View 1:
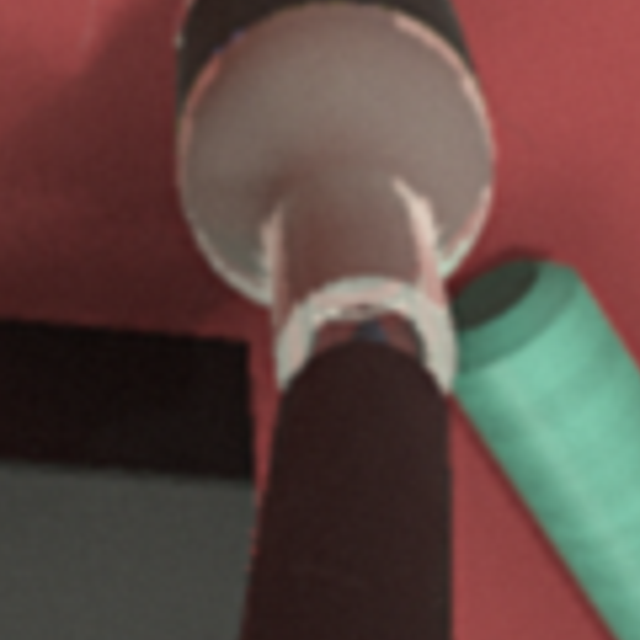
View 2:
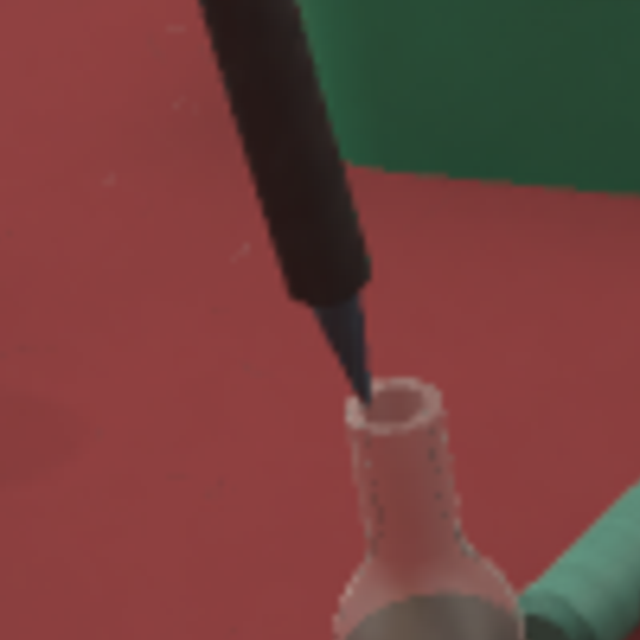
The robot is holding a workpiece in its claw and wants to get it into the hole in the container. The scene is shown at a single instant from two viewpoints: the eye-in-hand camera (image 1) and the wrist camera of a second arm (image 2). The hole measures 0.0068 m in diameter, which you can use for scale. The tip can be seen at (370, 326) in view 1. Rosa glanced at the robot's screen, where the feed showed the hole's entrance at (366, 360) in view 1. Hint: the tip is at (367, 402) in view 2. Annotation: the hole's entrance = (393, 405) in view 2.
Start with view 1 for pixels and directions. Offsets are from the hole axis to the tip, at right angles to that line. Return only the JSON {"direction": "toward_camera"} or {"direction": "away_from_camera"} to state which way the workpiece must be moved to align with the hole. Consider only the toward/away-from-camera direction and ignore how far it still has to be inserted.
{"direction": "away_from_camera"}
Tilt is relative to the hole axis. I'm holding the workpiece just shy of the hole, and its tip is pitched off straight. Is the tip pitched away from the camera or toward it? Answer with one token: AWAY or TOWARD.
AWAY
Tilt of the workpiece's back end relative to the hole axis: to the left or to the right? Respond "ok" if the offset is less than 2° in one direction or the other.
left
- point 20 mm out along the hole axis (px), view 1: (393, 535)
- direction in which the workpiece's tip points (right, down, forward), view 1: [-0.02, -0.16, 0.99]
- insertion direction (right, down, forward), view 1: [-0.10, -0.29, 0.95]
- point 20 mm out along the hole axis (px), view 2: (367, 236)
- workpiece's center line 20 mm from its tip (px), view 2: (320, 250)
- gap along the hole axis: 1.3 mm
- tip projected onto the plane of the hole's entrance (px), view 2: (368, 413)
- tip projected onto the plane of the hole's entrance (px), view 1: (368, 316)
